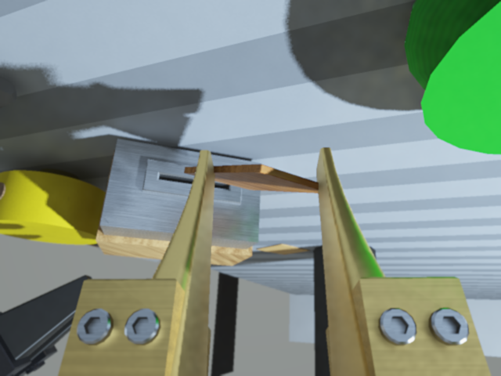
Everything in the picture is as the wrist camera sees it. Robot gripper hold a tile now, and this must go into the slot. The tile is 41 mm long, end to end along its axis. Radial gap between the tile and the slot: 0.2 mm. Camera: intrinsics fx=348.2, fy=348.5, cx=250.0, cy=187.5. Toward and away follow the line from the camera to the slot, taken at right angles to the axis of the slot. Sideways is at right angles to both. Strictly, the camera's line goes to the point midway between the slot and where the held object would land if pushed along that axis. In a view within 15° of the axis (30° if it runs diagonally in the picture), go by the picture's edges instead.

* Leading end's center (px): (219, 179)
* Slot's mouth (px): (195, 181)
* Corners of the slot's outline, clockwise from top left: (159, 173), (230, 184), (229, 189), (158, 179)
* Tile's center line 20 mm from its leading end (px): (253, 179)
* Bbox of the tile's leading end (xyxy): [183, 166, 251, 190]
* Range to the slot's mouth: 15.2 cm
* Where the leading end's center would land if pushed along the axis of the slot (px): (209, 197)
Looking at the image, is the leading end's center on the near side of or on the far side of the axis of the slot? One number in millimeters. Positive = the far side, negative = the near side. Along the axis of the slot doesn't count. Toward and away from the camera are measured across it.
-3
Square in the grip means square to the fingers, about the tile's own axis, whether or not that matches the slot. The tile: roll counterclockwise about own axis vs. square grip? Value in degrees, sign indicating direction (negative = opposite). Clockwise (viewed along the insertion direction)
-14
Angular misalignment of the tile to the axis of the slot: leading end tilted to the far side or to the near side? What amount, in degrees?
7° to the far side
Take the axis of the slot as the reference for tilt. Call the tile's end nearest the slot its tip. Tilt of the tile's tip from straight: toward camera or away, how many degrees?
Away, 7°
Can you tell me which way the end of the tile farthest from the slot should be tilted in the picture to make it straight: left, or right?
Left
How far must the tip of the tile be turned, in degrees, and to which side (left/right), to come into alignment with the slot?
28 degrees, right
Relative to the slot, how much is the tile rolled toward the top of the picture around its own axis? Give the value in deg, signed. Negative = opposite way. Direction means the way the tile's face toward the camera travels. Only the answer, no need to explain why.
-1
